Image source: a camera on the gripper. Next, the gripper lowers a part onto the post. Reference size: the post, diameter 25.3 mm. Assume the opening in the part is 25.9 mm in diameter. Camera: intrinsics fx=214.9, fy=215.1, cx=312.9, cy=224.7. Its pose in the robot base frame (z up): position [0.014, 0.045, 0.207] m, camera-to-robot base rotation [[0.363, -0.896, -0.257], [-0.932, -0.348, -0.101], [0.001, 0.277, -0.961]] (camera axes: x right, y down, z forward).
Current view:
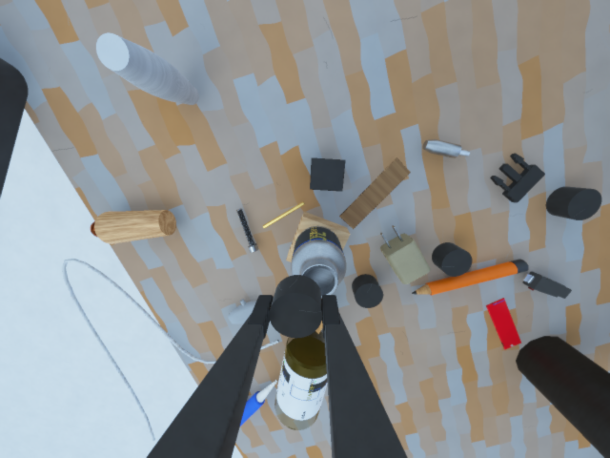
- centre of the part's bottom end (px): (298, 295)
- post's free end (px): (319, 282)
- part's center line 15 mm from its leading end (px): (296, 311)
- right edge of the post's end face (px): (337, 282)
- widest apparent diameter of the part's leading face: 46 px
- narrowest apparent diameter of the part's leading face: 40 px
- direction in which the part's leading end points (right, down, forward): [0.00, -0.28, 0.96]
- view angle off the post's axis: 31°
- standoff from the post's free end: 8.9 mm
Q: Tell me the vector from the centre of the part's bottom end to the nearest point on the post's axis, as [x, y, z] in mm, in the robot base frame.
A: [8.4, -11.2, 0.0]
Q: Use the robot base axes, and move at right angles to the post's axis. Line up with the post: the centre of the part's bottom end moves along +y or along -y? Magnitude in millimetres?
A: -y, 11.2 mm
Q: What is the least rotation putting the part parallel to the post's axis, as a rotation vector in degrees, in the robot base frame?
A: [0, 0, 0]
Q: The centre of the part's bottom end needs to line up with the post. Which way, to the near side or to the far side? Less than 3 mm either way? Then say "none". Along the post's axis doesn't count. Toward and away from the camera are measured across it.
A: near side
